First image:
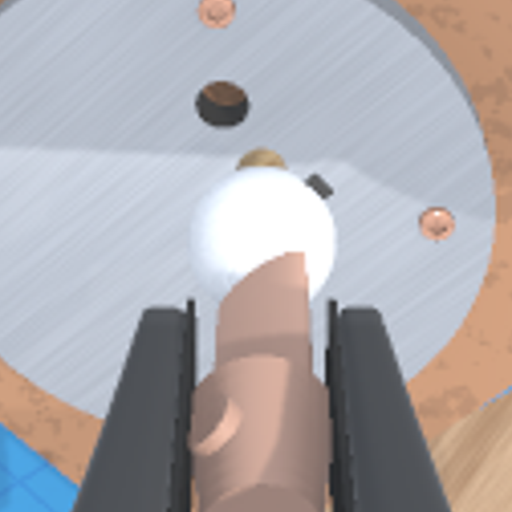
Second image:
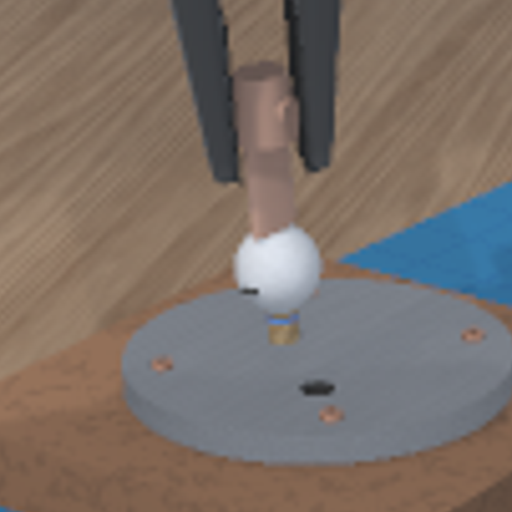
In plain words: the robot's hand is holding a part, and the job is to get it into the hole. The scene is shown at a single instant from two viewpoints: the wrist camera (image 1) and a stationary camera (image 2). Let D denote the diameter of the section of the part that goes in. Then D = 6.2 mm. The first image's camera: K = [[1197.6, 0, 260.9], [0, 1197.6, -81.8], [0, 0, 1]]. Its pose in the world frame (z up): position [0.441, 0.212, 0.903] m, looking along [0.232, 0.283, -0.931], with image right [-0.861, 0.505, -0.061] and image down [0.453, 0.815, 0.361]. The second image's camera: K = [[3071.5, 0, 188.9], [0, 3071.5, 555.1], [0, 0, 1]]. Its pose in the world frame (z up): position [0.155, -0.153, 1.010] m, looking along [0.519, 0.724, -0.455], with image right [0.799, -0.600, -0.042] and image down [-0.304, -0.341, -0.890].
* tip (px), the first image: (261, 169)
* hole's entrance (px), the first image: (222, 105)
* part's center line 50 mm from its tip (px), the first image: (261, 489)
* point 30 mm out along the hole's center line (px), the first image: (196, 247)
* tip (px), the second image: (284, 338)
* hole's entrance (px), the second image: (317, 388)
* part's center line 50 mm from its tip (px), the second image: (261, 93)
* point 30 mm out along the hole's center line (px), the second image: (313, 243)
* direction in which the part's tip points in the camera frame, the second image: [0.10, 0.87, 0.48]
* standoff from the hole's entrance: 10 mm
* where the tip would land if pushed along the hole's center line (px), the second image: (286, 384)
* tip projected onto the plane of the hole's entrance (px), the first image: (265, 128)

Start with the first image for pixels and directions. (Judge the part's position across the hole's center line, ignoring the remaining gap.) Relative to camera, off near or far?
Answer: Far

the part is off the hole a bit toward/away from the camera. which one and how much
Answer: away, 2 mm
